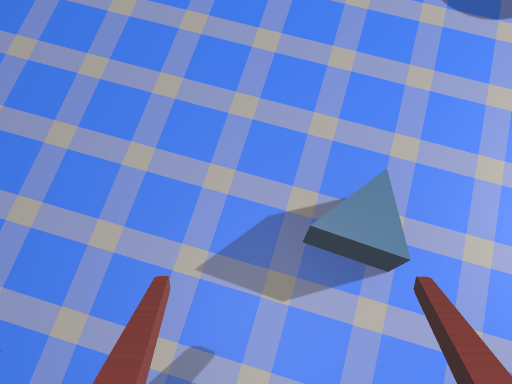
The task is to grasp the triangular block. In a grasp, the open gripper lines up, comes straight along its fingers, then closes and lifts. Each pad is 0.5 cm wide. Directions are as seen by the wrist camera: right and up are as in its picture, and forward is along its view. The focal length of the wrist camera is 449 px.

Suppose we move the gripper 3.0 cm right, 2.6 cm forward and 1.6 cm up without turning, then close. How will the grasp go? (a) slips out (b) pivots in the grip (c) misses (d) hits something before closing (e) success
e

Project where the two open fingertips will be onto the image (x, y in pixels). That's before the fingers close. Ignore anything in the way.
(270, 221) and (473, 221)

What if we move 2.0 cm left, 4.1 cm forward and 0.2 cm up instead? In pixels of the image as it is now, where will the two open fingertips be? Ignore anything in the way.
(139, 255) and (324, 256)

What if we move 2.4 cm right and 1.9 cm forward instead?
(253, 270) and (466, 270)
